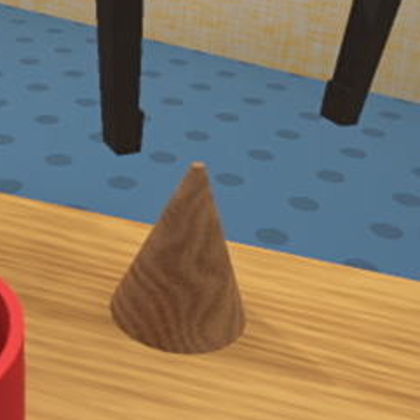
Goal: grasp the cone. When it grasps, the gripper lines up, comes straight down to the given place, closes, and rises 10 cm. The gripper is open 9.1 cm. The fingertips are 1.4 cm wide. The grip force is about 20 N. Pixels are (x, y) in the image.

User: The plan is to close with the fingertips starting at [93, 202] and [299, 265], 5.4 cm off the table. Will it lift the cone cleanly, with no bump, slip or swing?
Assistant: No.
